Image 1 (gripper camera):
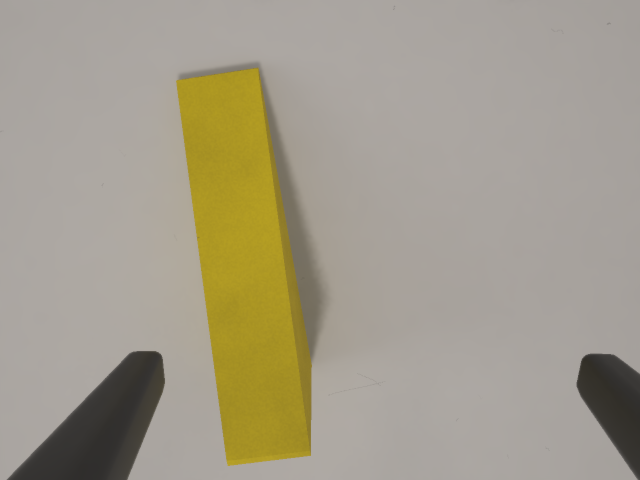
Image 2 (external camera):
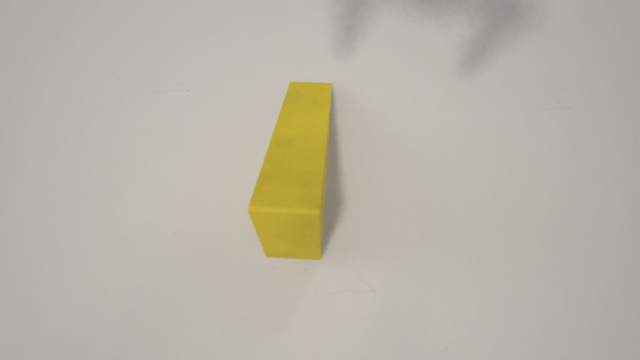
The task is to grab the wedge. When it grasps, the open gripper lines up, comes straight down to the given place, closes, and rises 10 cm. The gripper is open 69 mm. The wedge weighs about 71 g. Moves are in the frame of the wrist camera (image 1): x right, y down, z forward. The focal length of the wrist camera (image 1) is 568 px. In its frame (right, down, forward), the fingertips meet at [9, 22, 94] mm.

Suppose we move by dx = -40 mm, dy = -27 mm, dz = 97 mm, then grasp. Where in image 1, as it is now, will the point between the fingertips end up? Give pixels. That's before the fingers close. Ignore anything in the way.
[227, 223]

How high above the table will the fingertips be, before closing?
9 mm

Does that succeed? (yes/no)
yes
